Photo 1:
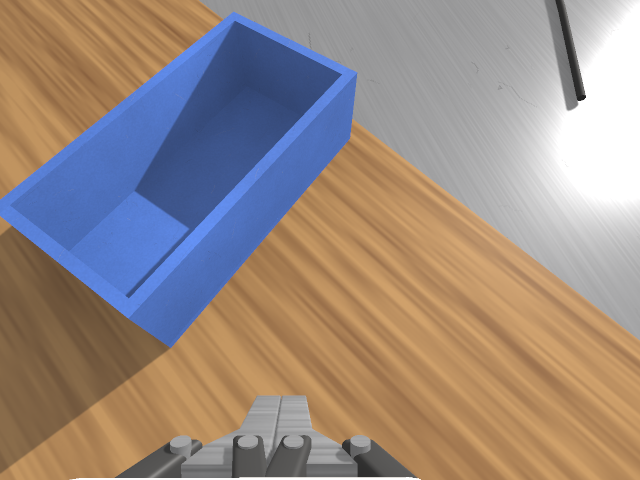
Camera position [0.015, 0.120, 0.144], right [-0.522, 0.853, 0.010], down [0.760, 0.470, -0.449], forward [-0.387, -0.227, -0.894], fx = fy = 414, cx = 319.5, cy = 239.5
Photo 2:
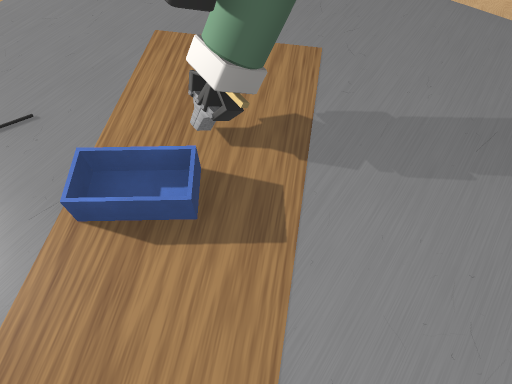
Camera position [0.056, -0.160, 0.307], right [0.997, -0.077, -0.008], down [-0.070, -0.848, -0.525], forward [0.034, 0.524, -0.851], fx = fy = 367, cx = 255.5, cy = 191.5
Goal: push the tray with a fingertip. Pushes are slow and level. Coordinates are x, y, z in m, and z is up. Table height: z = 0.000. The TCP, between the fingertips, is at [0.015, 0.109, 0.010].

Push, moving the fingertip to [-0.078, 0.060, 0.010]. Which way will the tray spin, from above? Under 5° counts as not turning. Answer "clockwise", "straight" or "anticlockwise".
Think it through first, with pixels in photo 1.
The push goes from [281, 426] to [309, 144].
In photo 1, it goes mostly up.
The center of mass is at [207, 173]. Projected to the push's height, it's at [209, 178].
The push's line passes right of the center of mass.
Pushing up, right of the center of mass, turns it counterclockwise.
Answer: anticlockwise
